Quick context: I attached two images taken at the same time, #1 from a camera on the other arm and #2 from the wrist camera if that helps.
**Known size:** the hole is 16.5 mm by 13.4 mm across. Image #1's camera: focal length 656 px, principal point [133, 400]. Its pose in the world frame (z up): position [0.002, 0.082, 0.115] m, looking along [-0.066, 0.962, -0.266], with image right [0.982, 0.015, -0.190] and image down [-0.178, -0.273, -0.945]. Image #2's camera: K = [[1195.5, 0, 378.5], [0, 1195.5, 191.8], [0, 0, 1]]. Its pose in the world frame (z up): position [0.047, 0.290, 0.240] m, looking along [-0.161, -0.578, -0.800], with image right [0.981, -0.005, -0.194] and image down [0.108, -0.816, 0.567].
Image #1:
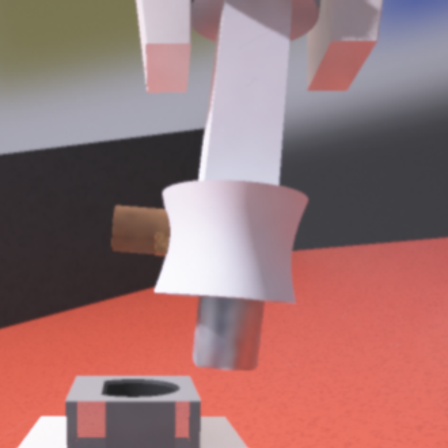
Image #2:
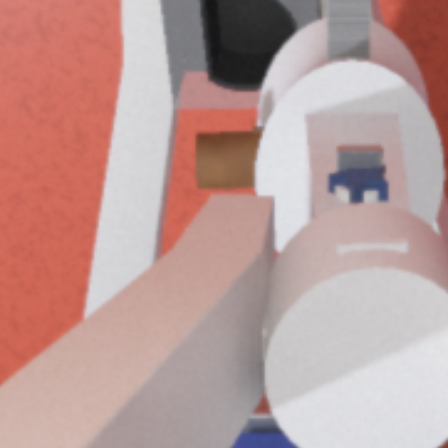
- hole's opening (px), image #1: [133, 387]
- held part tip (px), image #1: [216, 365]
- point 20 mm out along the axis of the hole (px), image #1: [133, 281]
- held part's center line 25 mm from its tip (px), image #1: [231, 223]
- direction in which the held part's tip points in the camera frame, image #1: [-0.08, 0.99, 0.15]
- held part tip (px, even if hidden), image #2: [340, 92]
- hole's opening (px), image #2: [241, 40]
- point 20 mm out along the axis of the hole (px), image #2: [227, 100]
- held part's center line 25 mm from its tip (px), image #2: [348, 166]
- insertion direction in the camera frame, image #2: [0.01, -0.53, 0.85]
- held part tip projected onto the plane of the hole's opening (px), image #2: [341, 77]
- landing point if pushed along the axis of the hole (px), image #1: [215, 394]
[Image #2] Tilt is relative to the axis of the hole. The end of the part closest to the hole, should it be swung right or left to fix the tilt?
It should be swung right.
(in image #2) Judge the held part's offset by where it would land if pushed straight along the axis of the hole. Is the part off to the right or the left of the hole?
It's off to the right.
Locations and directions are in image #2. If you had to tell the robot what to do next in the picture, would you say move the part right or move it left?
I'd say move it left.
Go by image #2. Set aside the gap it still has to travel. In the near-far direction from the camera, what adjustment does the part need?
Move it nearer the camera.
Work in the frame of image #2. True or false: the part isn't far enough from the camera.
False
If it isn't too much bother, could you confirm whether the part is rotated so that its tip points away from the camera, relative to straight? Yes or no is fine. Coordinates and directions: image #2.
Yes
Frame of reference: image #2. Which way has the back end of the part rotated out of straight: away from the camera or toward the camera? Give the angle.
Toward the camera, 5°
